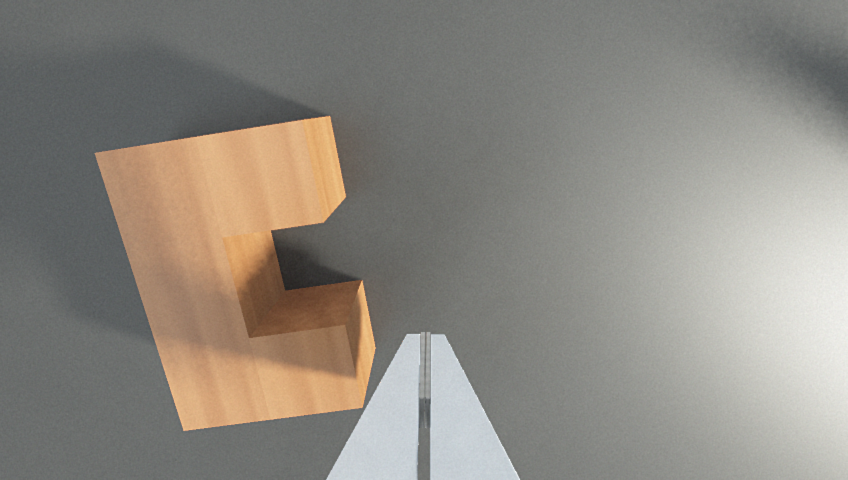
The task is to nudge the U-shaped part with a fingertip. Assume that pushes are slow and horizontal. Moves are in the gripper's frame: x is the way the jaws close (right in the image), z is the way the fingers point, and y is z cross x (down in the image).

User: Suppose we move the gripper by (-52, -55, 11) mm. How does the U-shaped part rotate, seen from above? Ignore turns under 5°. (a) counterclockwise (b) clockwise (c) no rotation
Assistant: a
